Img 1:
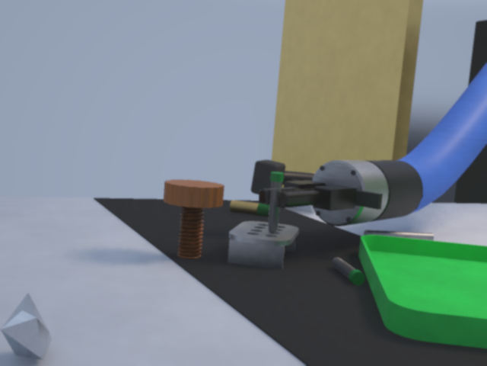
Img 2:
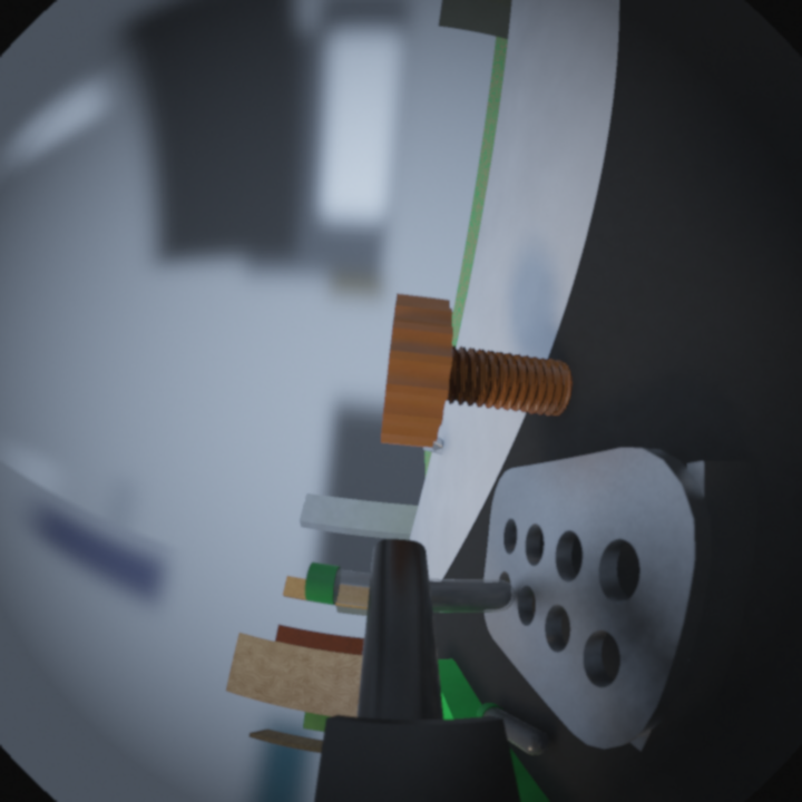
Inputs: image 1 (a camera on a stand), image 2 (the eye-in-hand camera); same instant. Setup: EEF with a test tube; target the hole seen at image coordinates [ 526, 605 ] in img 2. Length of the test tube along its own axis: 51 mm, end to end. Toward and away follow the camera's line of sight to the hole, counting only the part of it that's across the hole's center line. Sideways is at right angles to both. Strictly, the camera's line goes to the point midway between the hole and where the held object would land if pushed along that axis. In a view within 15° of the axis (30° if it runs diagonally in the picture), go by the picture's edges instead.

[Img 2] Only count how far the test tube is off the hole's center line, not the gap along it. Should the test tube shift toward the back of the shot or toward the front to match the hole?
Toward the front
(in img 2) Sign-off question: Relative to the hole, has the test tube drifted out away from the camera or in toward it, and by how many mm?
Out away from the camera, 7.0 mm
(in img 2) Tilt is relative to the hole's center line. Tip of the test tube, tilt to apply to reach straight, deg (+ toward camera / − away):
-3°
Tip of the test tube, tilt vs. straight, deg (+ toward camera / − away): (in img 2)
3°
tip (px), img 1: (272, 233)
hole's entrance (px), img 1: (274, 232)
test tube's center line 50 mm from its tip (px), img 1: (277, 173)
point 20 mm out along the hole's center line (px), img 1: (276, 209)
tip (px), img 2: (513, 595)
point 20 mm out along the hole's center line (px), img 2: (442, 608)
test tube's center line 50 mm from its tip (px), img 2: (314, 582)
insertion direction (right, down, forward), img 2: [0.99, 0.11, 0.03]
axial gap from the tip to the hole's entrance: 0.2 mm
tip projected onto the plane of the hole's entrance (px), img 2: (514, 595)
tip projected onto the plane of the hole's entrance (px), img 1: (272, 234)
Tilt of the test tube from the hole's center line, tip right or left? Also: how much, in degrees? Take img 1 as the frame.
0 degrees
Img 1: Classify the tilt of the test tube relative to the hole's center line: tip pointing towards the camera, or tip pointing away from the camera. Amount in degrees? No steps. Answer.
away, 3 degrees
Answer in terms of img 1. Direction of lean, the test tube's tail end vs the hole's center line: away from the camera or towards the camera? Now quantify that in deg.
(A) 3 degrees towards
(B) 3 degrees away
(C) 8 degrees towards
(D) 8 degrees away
A
